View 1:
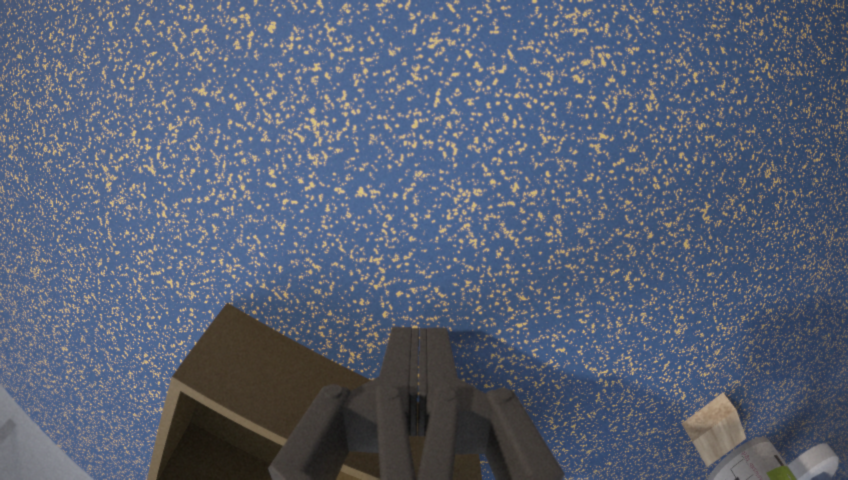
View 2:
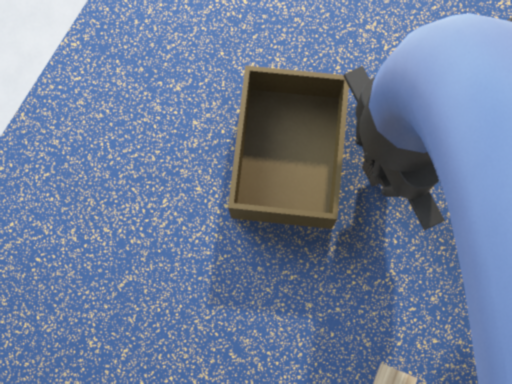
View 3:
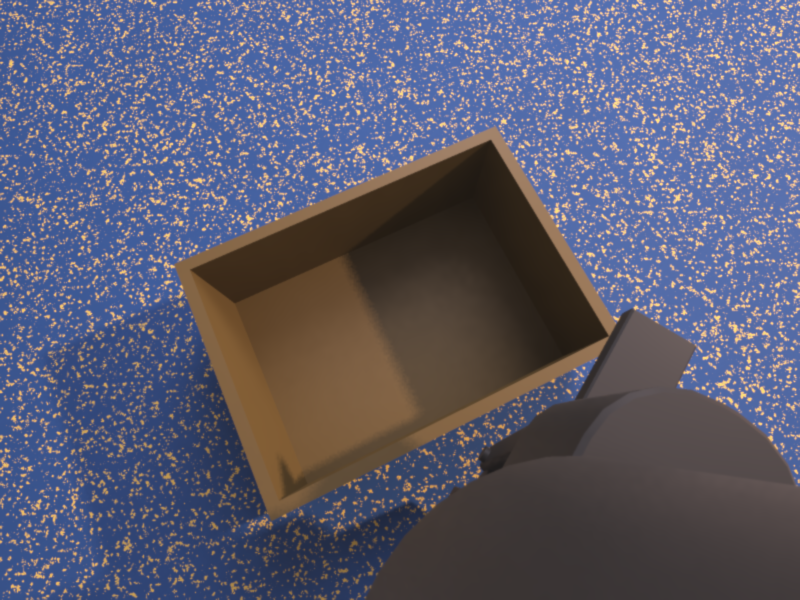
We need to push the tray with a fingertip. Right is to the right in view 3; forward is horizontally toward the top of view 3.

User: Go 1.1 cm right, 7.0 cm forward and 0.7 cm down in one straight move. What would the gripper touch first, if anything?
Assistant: The tray
